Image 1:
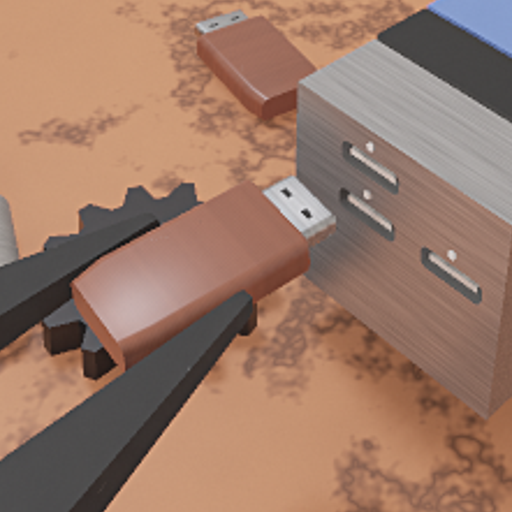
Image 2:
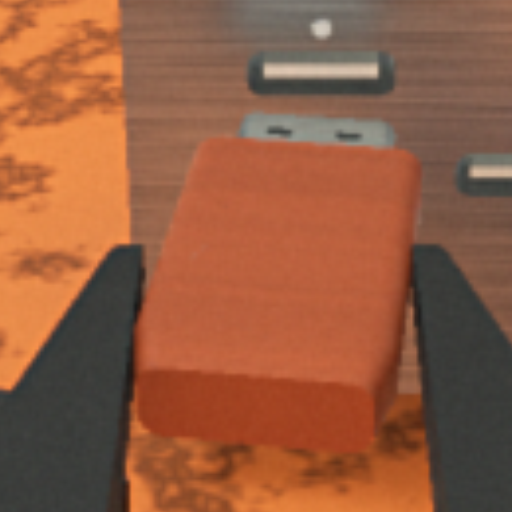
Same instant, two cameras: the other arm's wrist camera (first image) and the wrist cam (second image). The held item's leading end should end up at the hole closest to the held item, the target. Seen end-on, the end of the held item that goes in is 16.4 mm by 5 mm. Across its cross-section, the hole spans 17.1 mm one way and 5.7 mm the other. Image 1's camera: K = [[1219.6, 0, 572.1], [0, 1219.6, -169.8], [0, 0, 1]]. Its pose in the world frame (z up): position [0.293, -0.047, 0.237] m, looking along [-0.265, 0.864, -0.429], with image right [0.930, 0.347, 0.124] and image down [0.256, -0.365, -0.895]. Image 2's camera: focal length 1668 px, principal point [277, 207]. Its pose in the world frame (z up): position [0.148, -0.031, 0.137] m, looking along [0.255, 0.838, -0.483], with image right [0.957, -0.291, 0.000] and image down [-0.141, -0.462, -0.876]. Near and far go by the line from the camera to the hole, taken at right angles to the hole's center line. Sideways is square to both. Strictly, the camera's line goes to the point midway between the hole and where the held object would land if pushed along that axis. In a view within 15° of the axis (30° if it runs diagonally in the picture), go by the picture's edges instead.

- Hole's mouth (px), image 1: [369, 167]
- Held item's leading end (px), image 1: [313, 203]
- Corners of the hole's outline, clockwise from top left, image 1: [342, 137], [399, 177], [398, 198], [341, 158]
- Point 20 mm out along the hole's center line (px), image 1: [296, 216]
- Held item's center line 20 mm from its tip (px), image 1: [224, 253]
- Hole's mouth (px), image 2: [321, 74]
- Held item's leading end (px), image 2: [318, 135]
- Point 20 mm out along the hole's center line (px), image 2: [326, 153]
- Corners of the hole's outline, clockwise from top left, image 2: [246, 51], [397, 51], [395, 96], [247, 96]
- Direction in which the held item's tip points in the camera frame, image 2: [0.14, -0.55, 0.83]
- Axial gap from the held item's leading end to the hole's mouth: 14.9 mm
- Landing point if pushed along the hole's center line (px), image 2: [315, 77]
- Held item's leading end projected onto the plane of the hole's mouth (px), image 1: [367, 167]
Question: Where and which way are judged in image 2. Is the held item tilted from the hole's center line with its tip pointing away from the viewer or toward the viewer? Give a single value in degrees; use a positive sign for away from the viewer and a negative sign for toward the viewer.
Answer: -4
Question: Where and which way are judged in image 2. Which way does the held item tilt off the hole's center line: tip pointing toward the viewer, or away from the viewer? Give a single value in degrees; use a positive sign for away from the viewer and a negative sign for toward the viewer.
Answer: -4
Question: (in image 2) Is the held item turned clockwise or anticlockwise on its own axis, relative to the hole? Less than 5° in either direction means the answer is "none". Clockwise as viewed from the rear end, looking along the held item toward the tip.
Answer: none
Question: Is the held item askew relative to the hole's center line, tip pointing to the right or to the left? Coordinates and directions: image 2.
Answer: Right
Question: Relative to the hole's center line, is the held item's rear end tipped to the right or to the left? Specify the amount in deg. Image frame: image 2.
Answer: 8° left
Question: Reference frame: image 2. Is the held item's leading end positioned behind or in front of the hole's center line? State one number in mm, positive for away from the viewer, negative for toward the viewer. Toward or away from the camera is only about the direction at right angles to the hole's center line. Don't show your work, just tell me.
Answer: +0.4
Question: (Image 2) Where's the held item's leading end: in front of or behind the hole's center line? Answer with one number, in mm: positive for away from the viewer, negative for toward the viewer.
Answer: +0.4
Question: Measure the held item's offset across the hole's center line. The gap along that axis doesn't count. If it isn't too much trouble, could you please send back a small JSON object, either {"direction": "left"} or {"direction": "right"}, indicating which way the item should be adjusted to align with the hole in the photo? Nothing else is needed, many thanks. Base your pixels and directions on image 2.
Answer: {"direction": "right"}
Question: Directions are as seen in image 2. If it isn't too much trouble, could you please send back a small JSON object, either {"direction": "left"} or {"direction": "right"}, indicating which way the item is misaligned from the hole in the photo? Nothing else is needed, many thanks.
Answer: {"direction": "left"}
